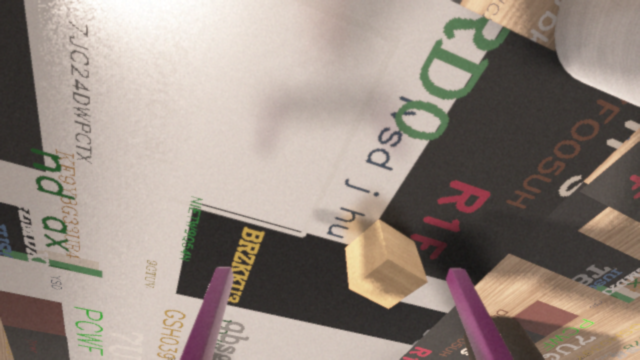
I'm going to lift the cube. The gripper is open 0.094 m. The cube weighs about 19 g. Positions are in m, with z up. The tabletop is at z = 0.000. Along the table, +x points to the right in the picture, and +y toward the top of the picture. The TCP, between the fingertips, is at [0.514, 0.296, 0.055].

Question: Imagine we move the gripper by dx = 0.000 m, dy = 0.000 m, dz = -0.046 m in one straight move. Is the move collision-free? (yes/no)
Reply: yes

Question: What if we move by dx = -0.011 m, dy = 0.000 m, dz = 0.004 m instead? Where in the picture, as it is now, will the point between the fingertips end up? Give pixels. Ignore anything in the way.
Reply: [314, 280]

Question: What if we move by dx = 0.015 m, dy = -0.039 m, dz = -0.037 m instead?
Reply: [359, 267]
